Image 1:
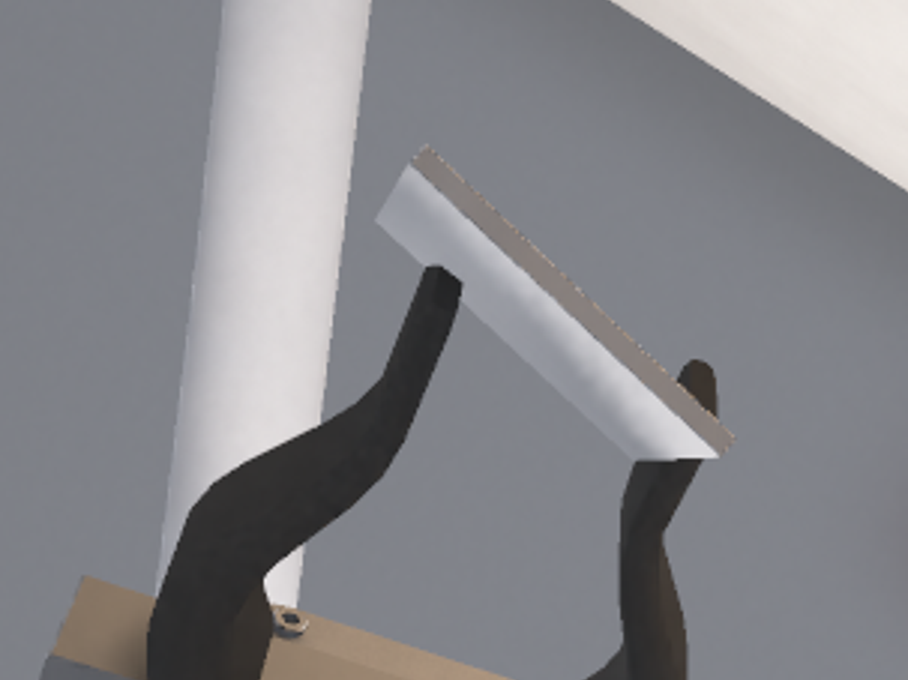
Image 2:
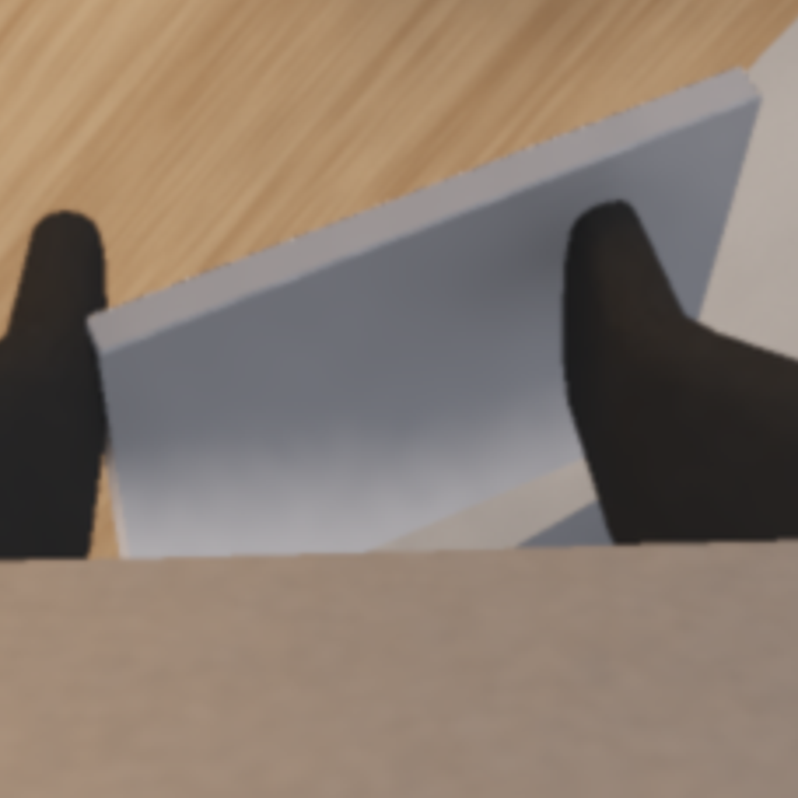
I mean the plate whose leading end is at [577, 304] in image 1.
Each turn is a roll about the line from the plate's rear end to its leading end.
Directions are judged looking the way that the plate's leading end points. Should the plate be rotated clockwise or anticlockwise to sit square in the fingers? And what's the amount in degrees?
23 degrees clockwise

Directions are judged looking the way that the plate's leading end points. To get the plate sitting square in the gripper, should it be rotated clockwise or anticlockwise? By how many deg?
23 degrees clockwise
